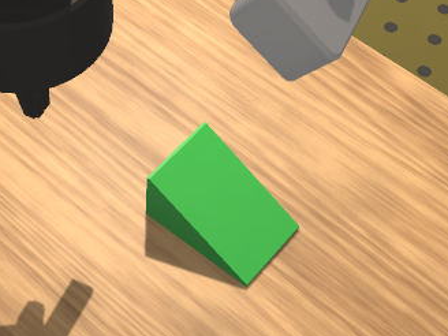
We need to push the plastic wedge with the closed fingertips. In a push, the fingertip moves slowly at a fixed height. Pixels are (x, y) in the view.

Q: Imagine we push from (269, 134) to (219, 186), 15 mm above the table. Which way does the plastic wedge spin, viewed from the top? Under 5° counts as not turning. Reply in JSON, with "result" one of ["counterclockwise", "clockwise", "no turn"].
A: {"result": "no turn"}
